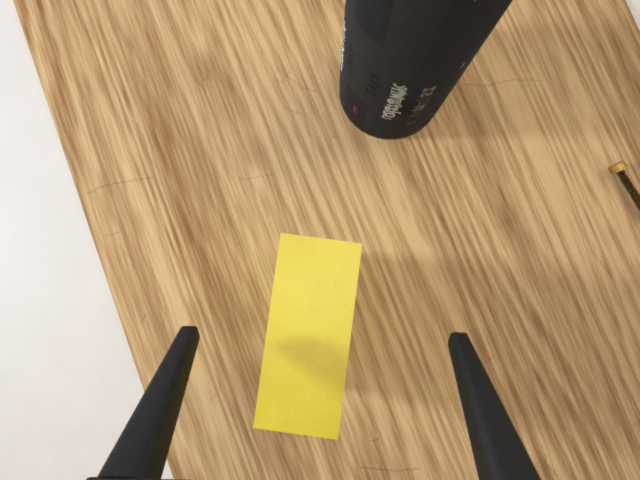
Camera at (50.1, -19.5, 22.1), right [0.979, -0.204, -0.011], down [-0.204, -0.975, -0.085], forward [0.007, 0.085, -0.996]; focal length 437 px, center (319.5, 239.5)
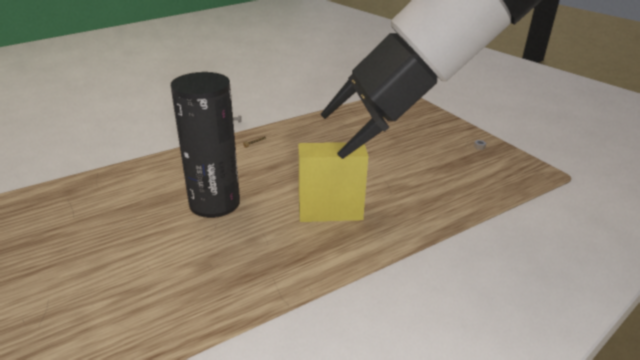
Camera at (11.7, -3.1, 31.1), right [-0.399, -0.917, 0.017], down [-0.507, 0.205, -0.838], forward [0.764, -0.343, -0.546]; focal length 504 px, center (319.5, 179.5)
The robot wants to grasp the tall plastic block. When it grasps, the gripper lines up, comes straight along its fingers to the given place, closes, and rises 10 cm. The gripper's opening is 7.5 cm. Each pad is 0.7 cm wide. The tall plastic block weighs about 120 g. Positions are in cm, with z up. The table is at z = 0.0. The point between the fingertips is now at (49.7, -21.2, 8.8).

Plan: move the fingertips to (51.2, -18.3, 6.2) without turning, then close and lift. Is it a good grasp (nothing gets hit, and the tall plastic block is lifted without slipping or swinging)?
Yes

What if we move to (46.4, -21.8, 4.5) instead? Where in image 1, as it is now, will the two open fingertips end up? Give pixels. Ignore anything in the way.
(151, 352) and (340, 357)

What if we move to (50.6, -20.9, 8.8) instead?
(225, 319) and (474, 325)

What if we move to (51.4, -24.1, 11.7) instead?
(256, 462) and (587, 472)

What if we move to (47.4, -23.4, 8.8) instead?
(136, 422) and (389, 429)

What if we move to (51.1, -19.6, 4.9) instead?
(254, 272) and (446, 277)

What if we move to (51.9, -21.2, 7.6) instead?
(273, 314) and (503, 319)

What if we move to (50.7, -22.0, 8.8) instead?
(234, 353) and (485, 360)

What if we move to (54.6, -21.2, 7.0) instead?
(353, 296) and (574, 301)
